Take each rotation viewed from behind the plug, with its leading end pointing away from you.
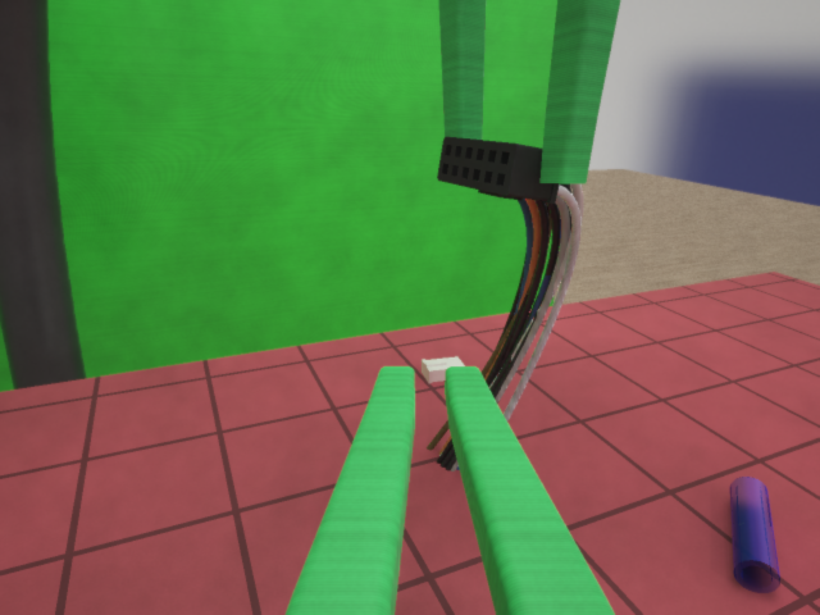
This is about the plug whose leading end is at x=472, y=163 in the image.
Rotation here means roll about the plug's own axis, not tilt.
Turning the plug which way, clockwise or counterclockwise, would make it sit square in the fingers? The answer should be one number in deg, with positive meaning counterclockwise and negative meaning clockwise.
-6
